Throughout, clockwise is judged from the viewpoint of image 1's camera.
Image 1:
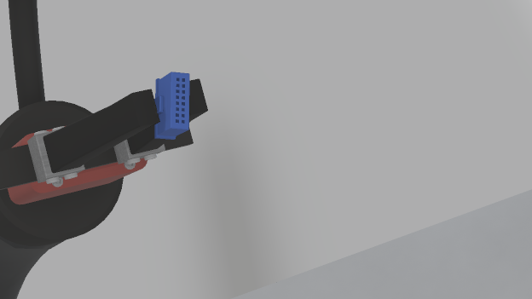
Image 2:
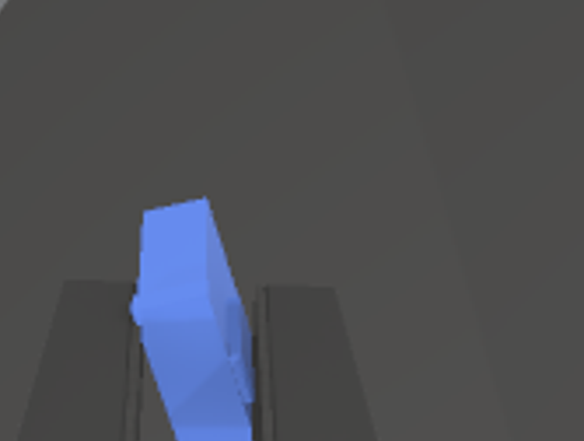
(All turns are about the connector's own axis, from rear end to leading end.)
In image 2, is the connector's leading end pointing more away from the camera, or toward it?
away

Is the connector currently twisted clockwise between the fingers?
yes
